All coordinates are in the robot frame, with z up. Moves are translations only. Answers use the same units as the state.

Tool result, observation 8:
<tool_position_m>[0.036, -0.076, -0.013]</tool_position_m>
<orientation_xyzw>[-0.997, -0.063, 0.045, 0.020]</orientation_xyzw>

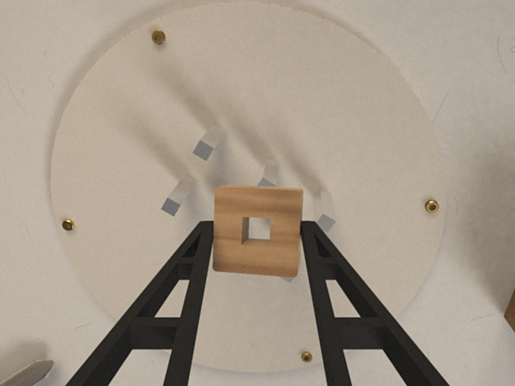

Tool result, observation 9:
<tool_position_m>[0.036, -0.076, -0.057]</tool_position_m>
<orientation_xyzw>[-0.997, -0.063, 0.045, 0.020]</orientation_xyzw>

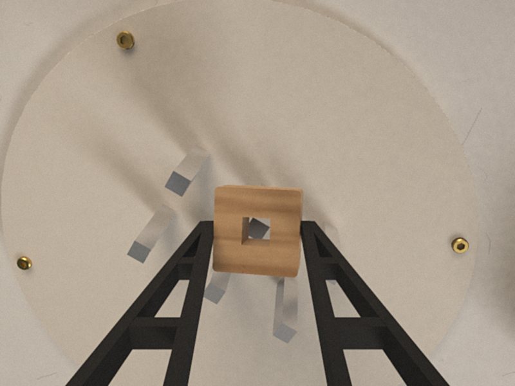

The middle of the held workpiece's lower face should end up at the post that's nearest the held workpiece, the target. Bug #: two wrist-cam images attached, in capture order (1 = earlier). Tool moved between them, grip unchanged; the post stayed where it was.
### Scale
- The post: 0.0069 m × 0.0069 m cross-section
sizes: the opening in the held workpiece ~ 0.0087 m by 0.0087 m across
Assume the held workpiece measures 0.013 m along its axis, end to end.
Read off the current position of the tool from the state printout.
[0.036, -0.076, -0.057]
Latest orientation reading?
[-0.997, -0.063, 0.045, 0.020]
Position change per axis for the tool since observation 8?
[0.000, 0.000, -0.044]
